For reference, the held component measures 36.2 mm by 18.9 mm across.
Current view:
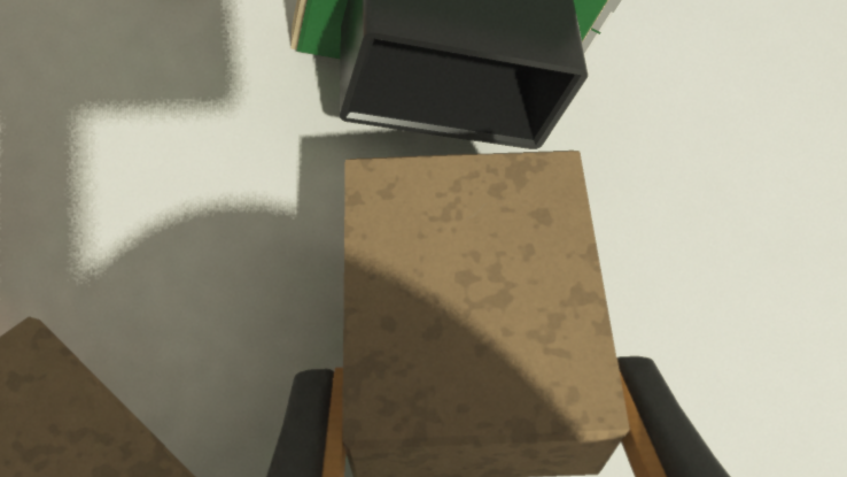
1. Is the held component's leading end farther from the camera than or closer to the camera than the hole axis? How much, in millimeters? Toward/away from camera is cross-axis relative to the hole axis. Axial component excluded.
Closer, 2 mm
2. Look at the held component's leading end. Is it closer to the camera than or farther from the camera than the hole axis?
Closer
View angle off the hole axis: 49 degrees
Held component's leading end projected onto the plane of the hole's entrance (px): [452, 89]
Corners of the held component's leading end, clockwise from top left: [351, 158], [572, 150], [557, 210], [359, 218]
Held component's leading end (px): [460, 185]
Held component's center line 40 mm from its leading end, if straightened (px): [479, 422]
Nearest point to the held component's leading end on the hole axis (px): [469, 192]
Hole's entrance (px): [460, 96]
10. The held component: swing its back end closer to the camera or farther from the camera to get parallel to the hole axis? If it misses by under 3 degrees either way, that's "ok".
ok
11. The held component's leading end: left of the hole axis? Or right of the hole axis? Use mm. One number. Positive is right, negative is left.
-1
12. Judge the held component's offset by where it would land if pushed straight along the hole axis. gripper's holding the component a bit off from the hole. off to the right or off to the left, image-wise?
to the left
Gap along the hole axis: 21 mm
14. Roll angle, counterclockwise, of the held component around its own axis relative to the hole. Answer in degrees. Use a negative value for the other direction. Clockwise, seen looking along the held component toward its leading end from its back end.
16
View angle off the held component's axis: 55 degrees
